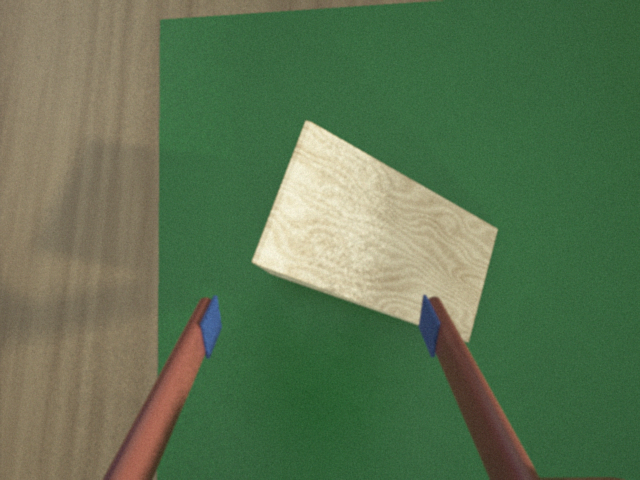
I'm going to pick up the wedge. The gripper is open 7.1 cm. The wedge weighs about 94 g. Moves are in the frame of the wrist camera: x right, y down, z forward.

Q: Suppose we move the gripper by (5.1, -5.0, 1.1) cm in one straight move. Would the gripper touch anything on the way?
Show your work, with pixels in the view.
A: Path of the gripper's tip: (320, 311) to (452, 176)
Height above the table: 4.8 cm to 4.6 cm
After 1.9 cm, a finger hits the wedge at (257, 263).
Answer: Yes.

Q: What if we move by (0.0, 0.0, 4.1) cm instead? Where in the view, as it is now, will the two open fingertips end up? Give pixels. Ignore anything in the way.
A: (244, 293) and (395, 293)

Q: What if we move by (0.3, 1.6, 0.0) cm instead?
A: (229, 358) and (430, 357)
